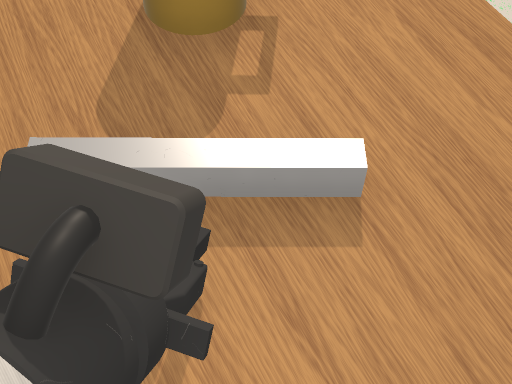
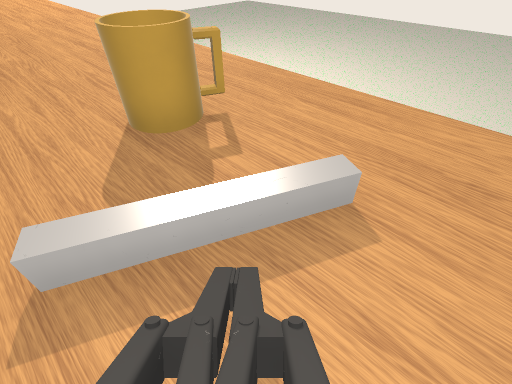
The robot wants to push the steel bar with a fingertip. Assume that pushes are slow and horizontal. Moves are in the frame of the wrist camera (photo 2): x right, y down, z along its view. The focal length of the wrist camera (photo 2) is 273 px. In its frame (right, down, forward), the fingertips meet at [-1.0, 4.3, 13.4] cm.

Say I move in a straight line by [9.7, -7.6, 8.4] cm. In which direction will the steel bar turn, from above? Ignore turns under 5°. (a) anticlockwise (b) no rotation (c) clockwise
a

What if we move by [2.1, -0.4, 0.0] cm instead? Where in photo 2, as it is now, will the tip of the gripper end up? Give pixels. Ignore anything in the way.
[279, 272]

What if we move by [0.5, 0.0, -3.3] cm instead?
[242, 308]

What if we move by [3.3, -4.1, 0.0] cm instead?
[304, 197]
